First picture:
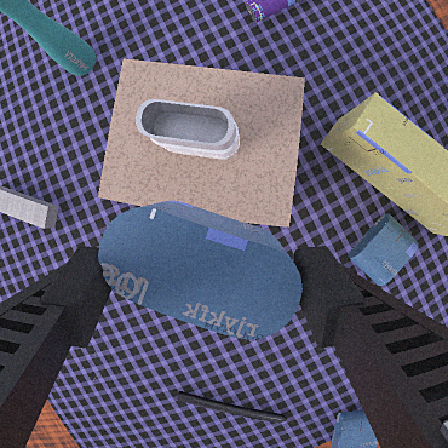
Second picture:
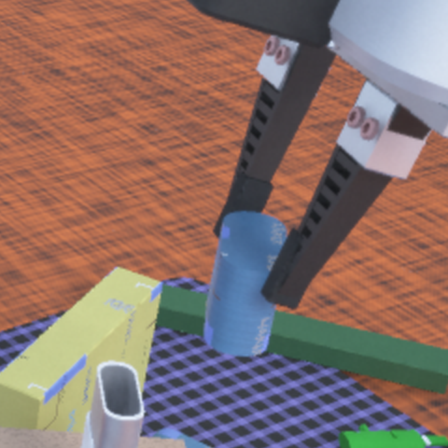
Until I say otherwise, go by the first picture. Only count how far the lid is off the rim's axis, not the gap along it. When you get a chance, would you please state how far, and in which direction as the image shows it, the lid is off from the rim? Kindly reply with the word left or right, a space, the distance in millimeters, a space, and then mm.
right 8.5 mm
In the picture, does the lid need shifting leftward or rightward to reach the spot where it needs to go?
It needs shifting leftward.
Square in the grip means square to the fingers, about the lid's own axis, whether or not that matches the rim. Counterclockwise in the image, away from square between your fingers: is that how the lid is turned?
No
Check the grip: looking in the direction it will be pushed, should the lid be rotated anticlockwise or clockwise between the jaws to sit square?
It should be rotated anticlockwise between the jaws.
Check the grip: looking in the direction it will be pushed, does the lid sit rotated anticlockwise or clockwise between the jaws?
It sits rotated clockwise between the jaws.
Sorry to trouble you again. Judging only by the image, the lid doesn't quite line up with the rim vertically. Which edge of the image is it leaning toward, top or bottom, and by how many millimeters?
Bottom, 31.9 mm
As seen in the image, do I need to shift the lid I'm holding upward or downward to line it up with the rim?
upward
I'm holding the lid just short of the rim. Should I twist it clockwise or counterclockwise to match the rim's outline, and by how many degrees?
Counterclockwise, 11 degrees.
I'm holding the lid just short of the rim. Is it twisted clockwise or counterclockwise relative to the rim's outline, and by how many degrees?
Clockwise, 11 degrees.
